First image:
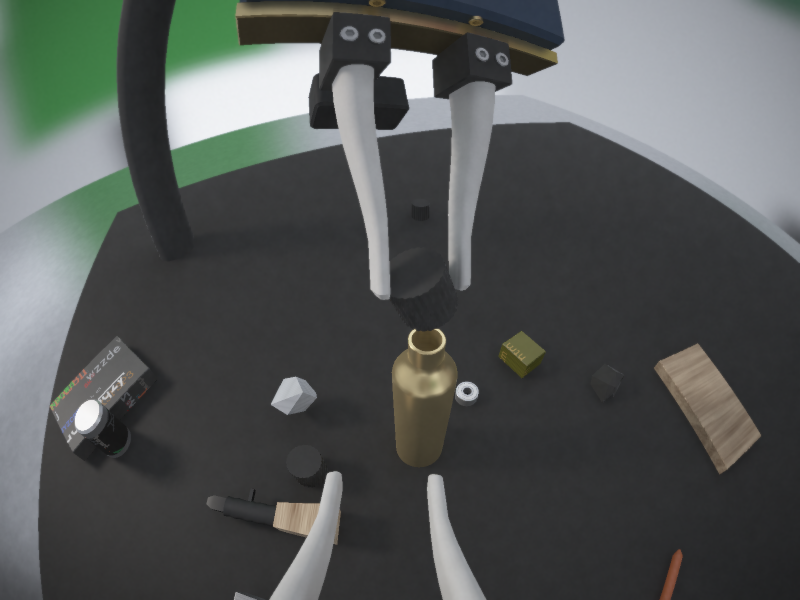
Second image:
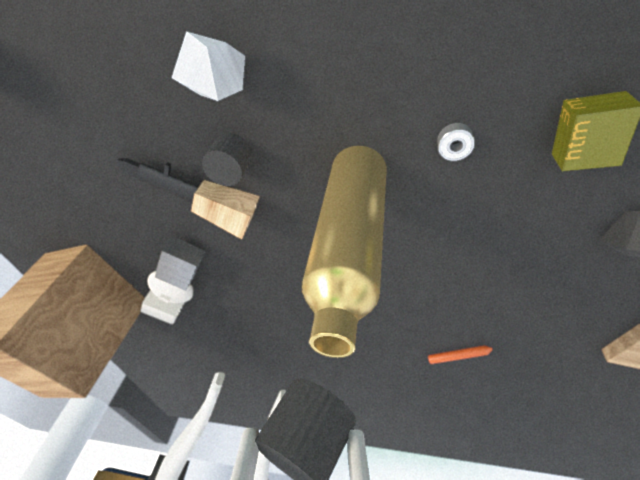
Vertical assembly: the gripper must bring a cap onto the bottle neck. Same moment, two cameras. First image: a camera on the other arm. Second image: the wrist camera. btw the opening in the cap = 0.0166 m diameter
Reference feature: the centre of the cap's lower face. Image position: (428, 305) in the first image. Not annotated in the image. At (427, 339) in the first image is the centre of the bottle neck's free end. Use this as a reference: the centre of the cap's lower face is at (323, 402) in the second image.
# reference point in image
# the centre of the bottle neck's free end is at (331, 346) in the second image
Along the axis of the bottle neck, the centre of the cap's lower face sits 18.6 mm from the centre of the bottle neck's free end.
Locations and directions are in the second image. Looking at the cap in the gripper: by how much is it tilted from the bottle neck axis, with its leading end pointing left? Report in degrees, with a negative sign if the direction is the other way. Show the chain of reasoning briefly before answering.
Leading end at (323, 402)
10 mm back along its center line: (305, 434)
If it were straight, that would be at (317, 438)
The difference has a component of 12.7 px left
At about 3.58 px/mm, that's 12.7 / 3.58 = 3.5 mm
Its tail end leans asin(3.5 / 10) = 20° that way, so its leading end points right
Answer: -20

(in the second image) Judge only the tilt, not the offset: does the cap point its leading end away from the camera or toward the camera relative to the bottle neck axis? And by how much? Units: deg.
Toward, 2 degrees

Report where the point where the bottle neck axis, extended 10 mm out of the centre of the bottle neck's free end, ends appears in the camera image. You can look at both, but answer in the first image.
(428, 322)

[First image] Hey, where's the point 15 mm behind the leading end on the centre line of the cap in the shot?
(416, 279)

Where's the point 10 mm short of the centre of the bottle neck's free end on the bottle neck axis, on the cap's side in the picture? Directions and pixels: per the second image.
(327, 374)

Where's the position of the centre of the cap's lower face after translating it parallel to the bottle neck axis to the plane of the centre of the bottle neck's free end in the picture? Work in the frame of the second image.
(331, 346)

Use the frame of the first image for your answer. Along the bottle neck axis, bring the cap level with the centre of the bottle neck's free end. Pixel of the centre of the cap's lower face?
(426, 339)
